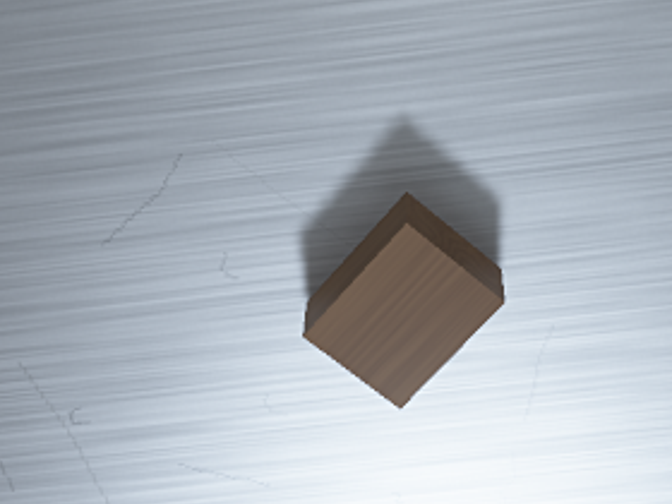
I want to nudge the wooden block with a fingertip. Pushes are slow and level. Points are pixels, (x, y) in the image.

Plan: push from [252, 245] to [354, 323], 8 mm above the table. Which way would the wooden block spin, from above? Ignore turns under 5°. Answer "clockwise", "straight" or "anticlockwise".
anticlockwise

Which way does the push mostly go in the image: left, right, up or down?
right
